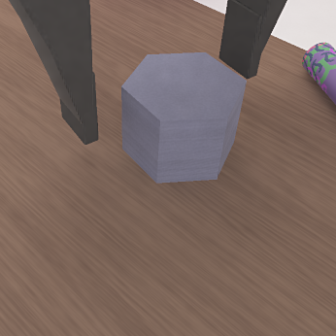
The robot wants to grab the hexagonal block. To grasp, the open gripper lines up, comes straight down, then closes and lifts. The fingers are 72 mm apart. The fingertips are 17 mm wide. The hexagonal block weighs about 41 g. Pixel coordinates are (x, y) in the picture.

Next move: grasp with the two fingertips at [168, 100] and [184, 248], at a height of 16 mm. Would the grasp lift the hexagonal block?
No.
